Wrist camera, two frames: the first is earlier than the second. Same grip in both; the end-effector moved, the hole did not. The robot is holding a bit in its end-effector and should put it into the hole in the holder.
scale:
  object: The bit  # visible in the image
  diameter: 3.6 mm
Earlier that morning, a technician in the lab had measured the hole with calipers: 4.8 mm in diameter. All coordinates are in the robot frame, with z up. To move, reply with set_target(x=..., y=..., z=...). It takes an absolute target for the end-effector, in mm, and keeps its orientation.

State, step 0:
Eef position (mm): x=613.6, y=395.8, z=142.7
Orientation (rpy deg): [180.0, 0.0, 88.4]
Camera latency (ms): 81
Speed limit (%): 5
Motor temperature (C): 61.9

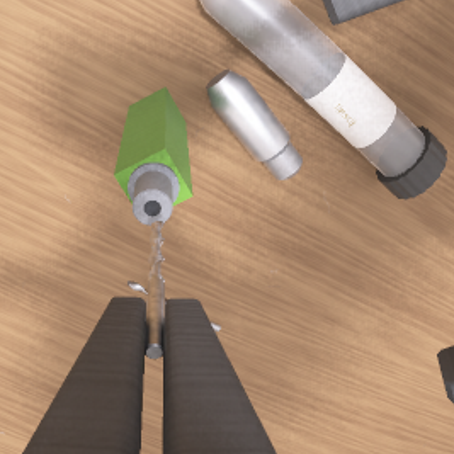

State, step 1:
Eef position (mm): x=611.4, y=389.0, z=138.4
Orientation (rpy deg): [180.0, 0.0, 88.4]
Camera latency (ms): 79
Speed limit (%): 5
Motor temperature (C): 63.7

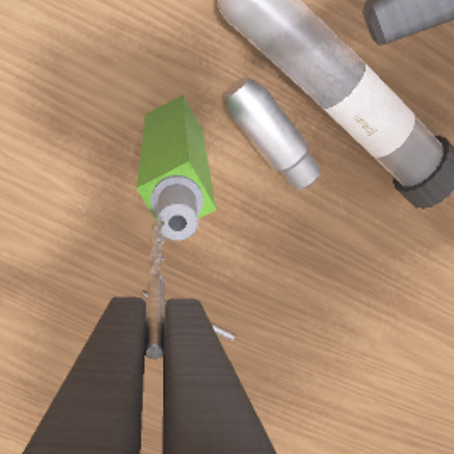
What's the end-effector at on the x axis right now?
611.4
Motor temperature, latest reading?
63.7 C
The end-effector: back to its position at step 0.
set_target(x=613.6, y=395.8, z=142.7)
